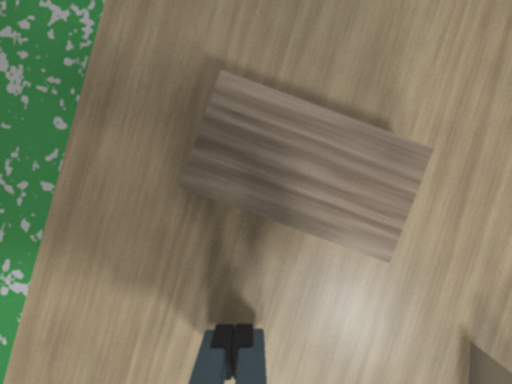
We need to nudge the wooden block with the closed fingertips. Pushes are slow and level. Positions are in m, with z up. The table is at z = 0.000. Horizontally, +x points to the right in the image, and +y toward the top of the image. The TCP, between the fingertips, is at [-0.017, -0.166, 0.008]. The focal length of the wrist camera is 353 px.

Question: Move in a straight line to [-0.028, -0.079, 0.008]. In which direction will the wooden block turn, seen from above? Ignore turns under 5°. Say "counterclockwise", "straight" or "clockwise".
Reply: clockwise

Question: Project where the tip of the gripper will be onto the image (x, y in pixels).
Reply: [206, 129]

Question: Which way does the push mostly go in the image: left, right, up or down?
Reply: up

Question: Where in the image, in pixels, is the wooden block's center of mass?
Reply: [301, 168]

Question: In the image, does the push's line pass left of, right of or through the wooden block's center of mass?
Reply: Left of it
